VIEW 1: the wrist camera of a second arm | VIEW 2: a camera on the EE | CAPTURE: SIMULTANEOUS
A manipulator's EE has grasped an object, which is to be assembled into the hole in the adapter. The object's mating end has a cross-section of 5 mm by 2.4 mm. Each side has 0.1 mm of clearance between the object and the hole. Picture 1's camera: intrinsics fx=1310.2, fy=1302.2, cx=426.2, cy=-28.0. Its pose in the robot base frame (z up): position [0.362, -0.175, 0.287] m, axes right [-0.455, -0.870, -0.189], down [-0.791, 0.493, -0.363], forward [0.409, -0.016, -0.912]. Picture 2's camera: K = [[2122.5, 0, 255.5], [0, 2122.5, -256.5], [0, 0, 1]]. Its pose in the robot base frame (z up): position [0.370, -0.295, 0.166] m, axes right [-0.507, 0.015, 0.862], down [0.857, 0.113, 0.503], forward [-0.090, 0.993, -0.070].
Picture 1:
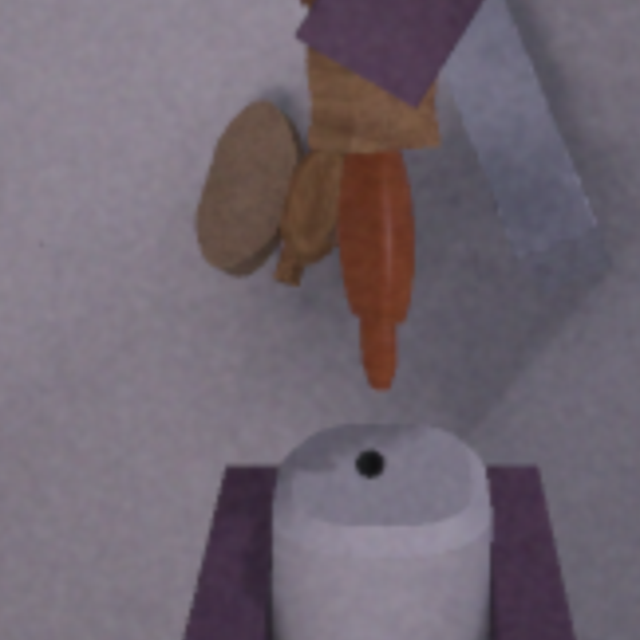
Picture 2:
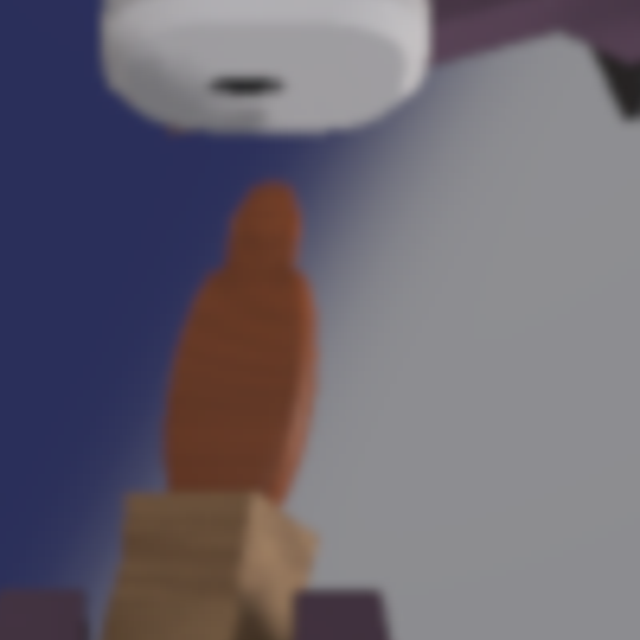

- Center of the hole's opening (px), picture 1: [370, 463]
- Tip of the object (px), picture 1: [379, 387]
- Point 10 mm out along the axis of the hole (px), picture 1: [371, 354]
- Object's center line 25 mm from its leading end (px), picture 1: [372, 97]
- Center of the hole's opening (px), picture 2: [245, 85]
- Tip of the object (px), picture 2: [271, 187]
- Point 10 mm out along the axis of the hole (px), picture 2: [246, 225]
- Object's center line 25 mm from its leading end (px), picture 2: [212, 589]
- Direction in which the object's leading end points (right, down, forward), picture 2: [0.14, -0.81, 0.56]
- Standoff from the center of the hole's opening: 7.7 mm
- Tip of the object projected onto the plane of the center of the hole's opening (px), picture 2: [270, 81]
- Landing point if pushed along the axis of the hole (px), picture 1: [378, 472]

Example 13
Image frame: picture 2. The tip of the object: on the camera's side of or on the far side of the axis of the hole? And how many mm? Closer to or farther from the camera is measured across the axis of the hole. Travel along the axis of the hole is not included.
Camera's side, 0.7 mm

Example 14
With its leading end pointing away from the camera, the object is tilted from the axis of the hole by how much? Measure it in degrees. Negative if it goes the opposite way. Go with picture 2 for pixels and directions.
-2

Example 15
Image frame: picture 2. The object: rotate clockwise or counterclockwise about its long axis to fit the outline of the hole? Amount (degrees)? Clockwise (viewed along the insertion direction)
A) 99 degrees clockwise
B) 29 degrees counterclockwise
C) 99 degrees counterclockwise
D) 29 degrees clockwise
D

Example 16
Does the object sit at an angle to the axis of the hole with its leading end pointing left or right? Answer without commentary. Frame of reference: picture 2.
Right

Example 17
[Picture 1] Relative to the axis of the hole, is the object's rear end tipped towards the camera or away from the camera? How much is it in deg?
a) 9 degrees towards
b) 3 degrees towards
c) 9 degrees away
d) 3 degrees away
c

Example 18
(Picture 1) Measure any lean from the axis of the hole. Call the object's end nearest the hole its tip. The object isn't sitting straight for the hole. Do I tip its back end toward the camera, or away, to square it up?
Toward
